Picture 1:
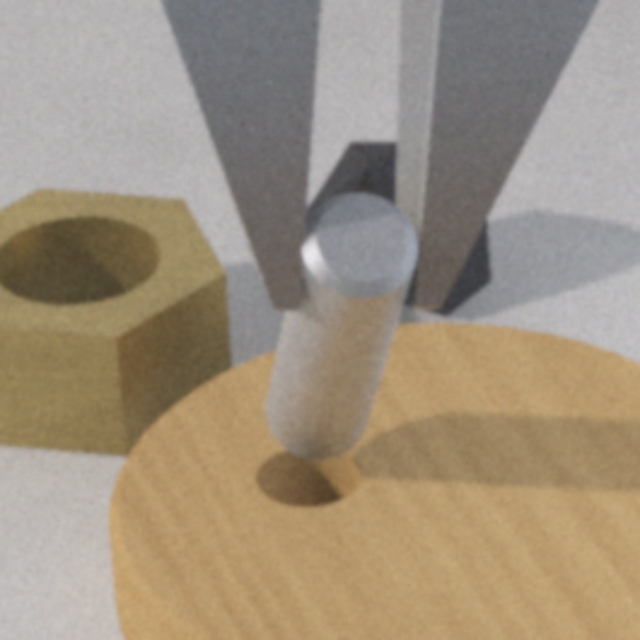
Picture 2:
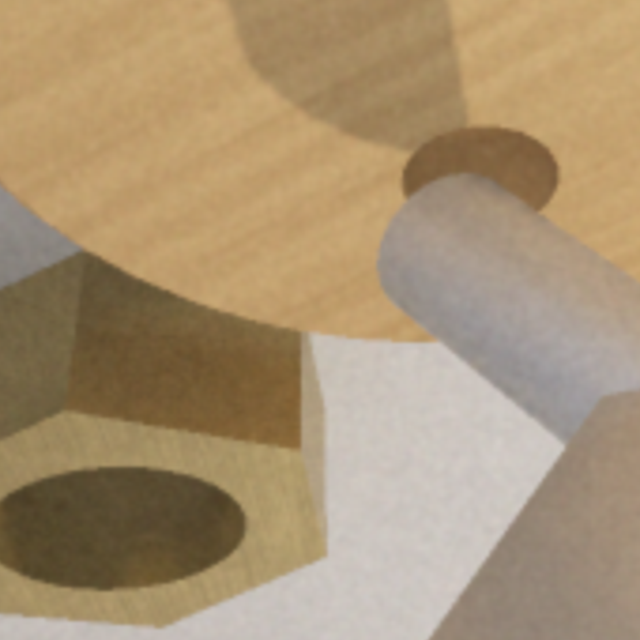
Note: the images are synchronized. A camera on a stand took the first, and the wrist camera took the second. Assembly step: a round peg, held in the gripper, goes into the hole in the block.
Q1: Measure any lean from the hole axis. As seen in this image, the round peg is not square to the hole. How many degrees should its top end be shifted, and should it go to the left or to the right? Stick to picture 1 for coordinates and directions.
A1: 7 degrees, to the left
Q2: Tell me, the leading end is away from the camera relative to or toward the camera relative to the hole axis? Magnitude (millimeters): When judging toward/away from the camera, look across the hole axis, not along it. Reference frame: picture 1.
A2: away, 4.0 mm
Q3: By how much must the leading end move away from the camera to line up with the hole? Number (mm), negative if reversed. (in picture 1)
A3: -4.0
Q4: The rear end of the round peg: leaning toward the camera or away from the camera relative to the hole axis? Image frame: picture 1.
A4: toward
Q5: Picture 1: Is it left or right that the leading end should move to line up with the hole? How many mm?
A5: left, 1.2 mm
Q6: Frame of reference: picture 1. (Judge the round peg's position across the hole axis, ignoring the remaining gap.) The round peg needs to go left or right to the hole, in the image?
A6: Left
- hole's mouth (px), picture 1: [309, 476]
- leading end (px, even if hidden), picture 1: [315, 416]
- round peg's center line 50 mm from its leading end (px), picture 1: [358, 252]
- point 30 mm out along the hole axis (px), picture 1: [300, 283]
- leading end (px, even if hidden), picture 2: [438, 238]
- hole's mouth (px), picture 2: [481, 180]
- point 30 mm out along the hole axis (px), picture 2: [509, 453]
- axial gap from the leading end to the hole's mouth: 6.8 mm
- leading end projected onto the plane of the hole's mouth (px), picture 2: [434, 182]
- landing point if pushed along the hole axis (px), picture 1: [317, 458]
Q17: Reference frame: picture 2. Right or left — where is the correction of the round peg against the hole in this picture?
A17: Right
